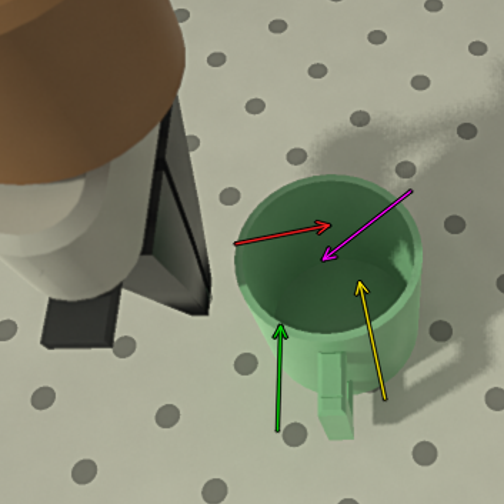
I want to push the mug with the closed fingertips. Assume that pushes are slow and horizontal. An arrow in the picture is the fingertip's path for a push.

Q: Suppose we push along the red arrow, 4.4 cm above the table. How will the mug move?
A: It slides, and turns clockwise by about 35° (seen from above).
